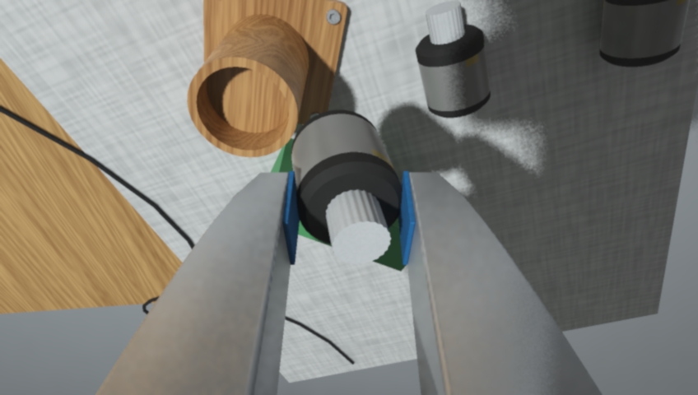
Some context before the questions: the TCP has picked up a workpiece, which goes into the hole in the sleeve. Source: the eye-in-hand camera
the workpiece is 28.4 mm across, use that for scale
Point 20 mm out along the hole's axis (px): (230, 139)
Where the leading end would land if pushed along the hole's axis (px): (337, 116)
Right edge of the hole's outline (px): (287, 123)
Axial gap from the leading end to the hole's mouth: 21 mm
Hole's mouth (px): (243, 111)
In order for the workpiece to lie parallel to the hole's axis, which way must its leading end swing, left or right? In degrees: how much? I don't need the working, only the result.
9 deg right
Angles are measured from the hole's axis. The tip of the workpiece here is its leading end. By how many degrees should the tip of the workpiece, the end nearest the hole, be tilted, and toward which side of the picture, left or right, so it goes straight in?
9° to the right
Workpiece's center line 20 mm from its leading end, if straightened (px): (333, 184)
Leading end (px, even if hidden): (335, 147)
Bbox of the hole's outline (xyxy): [196, 66, 288, 150]
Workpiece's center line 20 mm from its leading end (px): (345, 184)
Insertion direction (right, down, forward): [0.00, -0.62, 0.78]
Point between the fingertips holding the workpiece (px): (349, 193)
